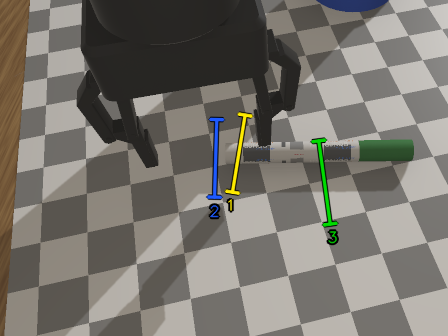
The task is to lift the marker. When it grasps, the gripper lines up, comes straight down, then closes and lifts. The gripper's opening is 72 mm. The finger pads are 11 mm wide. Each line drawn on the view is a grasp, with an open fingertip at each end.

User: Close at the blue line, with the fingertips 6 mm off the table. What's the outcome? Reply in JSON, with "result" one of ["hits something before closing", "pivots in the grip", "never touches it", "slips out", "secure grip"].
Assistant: {"result": "never touches it"}
